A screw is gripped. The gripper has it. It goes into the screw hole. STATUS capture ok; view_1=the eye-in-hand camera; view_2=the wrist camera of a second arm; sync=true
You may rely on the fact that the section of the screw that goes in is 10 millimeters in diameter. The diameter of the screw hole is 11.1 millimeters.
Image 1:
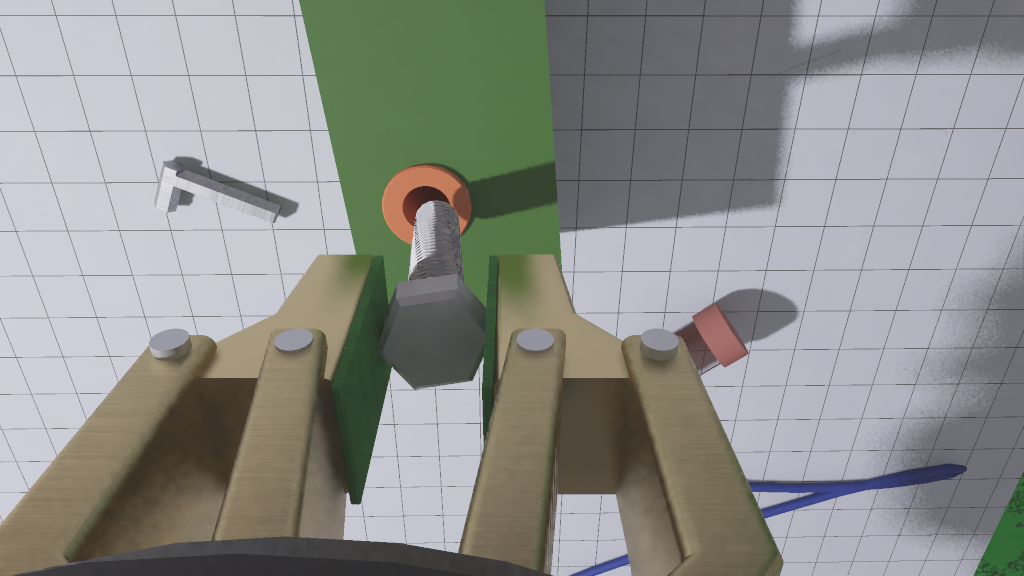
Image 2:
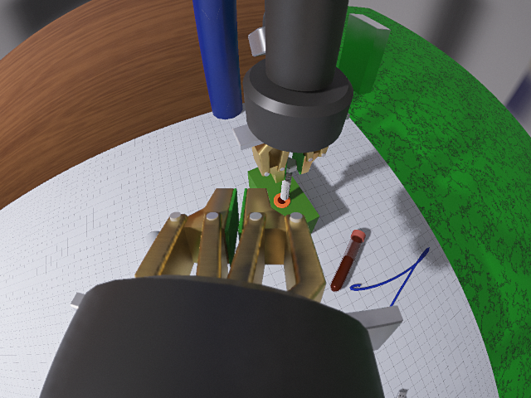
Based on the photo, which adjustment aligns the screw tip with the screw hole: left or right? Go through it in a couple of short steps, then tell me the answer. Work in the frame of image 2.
Tip at [284, 197], screw hole at [282, 200]
Gap along the axis ≈ 6.2 mm
Pushed straight in, it lands at [284, 199]
Its miss has a component of 2.1 px right
Scale that way ≈ 0.82 px/mm
Offset = 2.1 / 0.82 = 2.6 mm
Answer: left
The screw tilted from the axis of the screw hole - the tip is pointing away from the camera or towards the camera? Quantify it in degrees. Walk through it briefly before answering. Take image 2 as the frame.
Tip at [284, 197]
50 mm back along its center line: [288, 167]
If it were straight, that would be at [287, 172]
The difference has a component of 4.9 px away from the camera
At about 0.78 px/mm, that's 4.9 / 0.78 = 6.3 mm
Its tail end leans asin(6.3 / 50) = 7° that way, so its tip points towards the camera
Answer: towards, 7 degrees
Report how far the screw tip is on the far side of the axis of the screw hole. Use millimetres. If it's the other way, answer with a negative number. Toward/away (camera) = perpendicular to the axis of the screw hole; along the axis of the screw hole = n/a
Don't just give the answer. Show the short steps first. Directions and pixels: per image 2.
Image 2: tip at [284, 197], screw hole at [282, 200]
Image 1: tip at [437, 221], screw hole at [426, 208]
Let g be the gap along the axis, d the offset away from image 2's camera, and s the offset to the right in image 2
s ≈ 2.6 mm
In image 2 it looks 4.0 mm out along the axis: 0.49 g + 0.87 d - 0.01 s = 4.0
In image 1 it looks 2.2 mm out along the axis: 0.41 g - 0.88 d + 0.26 s = 2.2
Solving: g = 6.2 mm, d = 1.1 mm
Answer: +1.1
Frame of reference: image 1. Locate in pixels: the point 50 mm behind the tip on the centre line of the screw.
[435, 319]
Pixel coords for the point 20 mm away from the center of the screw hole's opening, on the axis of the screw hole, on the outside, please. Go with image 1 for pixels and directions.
[418, 247]
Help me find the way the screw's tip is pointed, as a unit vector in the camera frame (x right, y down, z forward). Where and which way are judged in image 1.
[-0.09, -0.40, 0.91]
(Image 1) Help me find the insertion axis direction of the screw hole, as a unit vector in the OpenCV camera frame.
[-0.02, -0.50, 0.87]
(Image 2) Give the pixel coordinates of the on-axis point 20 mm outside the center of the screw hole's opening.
[283, 191]
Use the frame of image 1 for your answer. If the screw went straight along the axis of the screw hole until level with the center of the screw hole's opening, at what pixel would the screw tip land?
[438, 209]
